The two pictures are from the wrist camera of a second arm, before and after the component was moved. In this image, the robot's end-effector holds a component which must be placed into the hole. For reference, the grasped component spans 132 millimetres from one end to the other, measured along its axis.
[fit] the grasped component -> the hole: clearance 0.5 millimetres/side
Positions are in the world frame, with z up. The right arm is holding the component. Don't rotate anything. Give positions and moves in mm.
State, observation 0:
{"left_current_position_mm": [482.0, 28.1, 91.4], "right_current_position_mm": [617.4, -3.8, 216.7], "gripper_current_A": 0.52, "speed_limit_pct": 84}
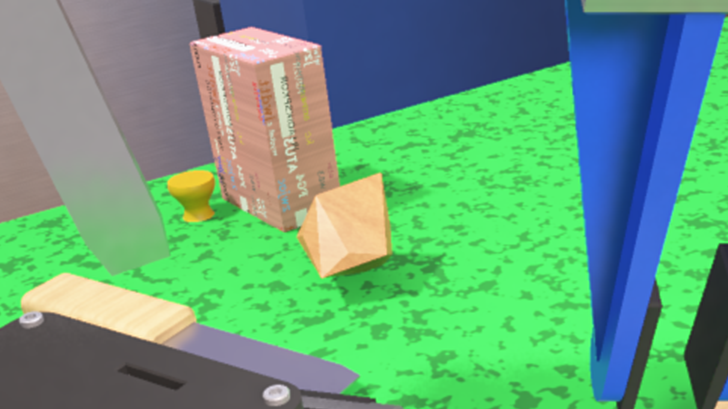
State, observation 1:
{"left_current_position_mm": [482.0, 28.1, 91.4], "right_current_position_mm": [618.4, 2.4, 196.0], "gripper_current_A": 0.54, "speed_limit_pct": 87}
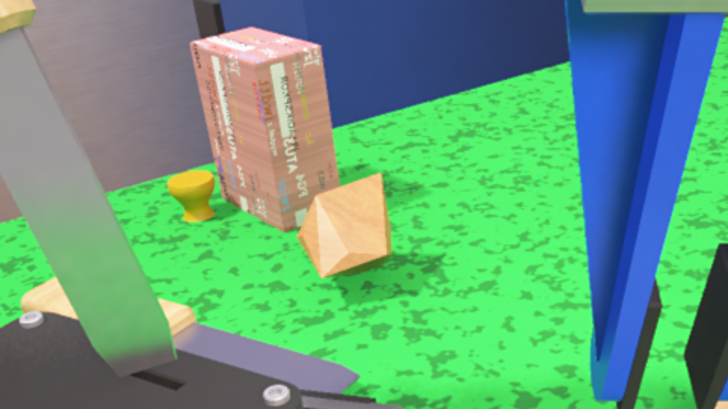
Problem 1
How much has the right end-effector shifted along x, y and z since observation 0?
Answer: [1.0, 6.2, -20.7]
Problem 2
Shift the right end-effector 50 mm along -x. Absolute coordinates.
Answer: [568.4, 2.4, 196.0]
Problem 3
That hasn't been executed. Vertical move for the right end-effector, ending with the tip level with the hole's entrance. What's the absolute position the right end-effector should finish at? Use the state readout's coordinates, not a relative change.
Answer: [618.4, 2.4, 194.1]
